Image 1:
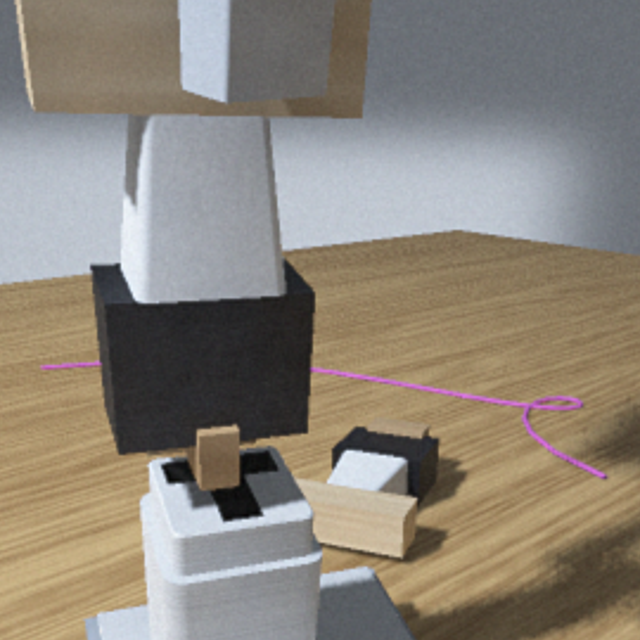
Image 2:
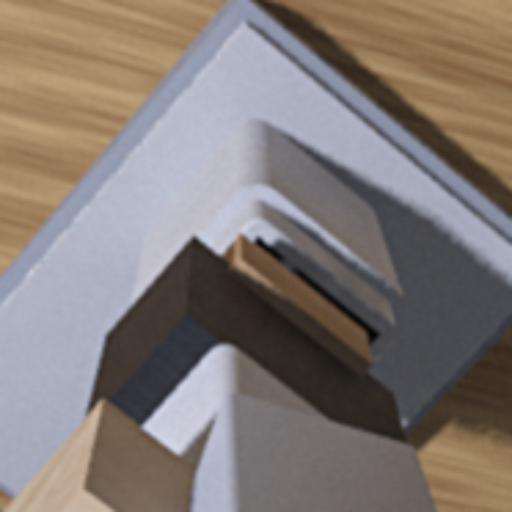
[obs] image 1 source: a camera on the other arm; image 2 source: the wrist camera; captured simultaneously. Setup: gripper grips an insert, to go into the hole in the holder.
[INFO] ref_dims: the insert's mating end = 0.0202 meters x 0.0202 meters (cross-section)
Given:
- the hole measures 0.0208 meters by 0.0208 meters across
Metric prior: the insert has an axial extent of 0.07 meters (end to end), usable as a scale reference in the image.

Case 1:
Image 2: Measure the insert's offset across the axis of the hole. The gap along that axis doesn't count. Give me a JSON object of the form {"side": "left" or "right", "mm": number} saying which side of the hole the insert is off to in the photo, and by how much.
{"side": "left", "mm": 2.2}

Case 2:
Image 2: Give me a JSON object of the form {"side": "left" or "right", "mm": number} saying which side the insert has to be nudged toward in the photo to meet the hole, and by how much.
{"side": "right", "mm": 2.2}

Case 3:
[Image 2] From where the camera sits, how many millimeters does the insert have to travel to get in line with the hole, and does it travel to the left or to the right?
2.2 mm, to the right

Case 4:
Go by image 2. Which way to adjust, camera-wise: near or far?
Far.

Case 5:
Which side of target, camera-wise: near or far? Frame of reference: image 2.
Near.
